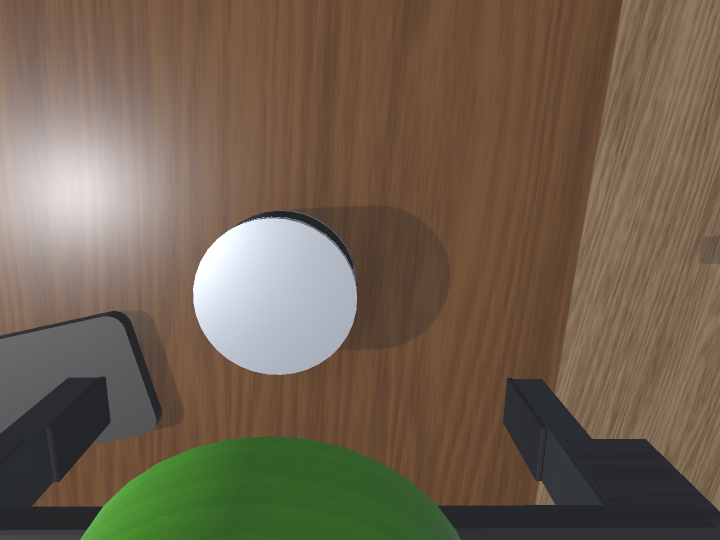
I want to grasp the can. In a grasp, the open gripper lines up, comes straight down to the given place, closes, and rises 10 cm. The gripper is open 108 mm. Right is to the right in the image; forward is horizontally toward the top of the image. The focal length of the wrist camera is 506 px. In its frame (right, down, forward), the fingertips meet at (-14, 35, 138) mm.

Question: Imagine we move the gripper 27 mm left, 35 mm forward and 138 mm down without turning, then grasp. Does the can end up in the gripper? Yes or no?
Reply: No

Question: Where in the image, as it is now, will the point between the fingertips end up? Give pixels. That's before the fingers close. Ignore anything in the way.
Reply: (274, 210)

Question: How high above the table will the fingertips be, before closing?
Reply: 23 mm
